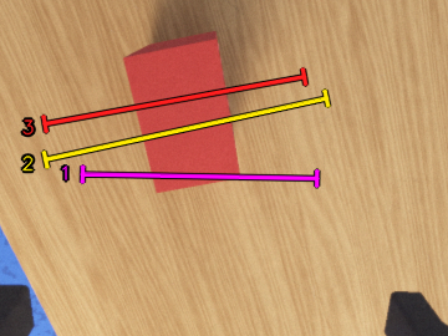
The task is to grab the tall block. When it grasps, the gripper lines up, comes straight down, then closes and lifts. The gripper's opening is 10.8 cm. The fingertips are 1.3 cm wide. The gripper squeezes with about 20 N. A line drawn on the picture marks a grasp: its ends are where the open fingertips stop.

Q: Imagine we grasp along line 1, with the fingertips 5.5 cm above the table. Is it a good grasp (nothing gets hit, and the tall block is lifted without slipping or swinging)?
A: No
